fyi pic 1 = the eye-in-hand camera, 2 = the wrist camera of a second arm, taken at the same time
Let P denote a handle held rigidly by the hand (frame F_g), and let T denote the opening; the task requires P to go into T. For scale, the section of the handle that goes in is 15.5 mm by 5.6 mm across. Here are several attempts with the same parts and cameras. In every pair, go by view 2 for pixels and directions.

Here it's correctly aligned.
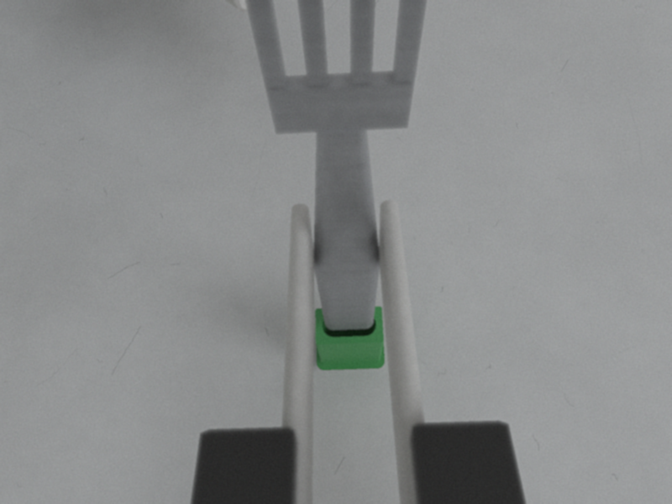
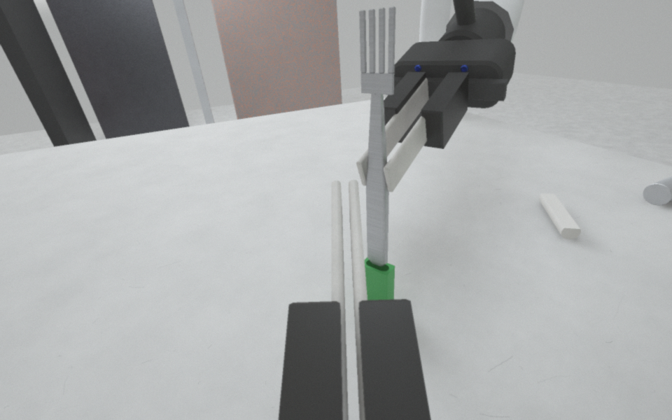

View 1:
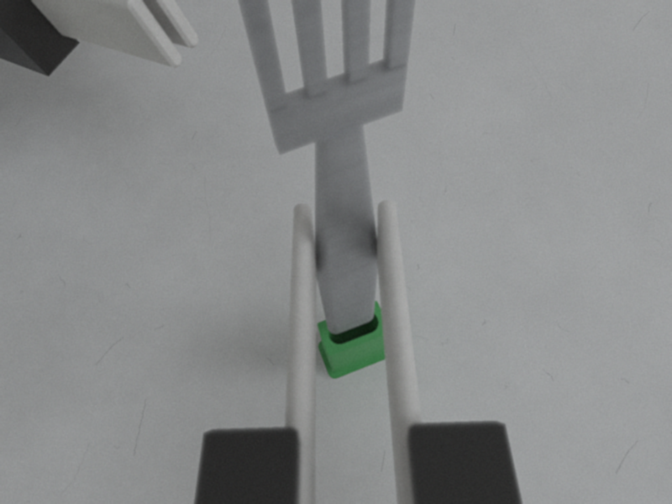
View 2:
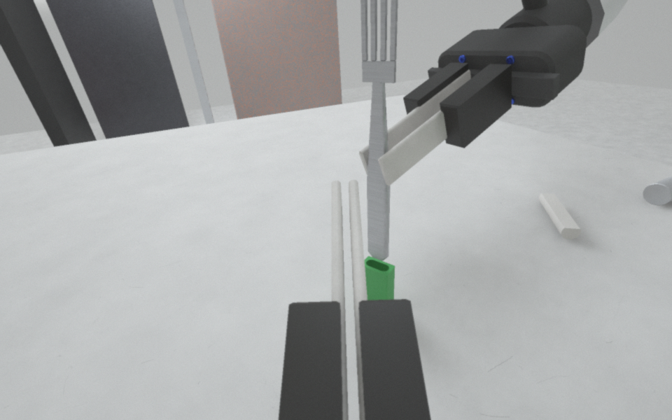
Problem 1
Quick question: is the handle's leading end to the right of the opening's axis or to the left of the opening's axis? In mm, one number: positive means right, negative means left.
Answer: 0.5
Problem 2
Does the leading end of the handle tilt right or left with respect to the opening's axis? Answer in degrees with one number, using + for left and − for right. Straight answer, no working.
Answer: 0.1
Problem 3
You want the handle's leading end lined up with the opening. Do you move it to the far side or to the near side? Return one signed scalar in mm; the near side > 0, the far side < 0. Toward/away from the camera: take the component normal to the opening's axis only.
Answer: -0.6
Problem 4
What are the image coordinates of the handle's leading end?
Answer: (378, 257)
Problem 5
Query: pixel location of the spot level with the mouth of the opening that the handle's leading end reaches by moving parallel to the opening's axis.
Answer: (378, 265)
